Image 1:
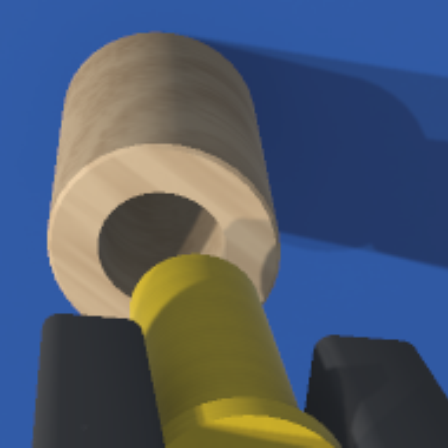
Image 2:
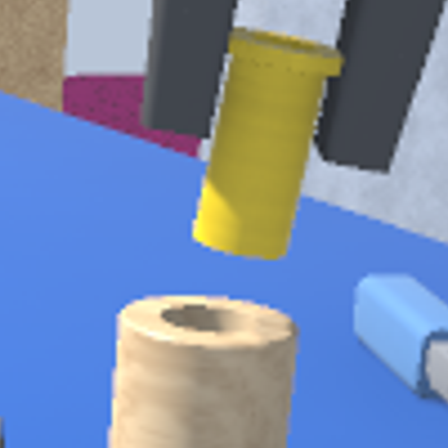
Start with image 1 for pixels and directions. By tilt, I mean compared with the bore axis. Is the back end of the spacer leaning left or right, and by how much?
Right, 6°
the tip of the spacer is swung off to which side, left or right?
left
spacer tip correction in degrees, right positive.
6
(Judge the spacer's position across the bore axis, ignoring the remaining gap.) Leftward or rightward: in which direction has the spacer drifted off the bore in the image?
Rightward
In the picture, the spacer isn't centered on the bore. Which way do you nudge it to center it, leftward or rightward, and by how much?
Leftward, 2.7 mm
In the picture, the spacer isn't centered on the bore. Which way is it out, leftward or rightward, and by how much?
Rightward, 2.7 mm
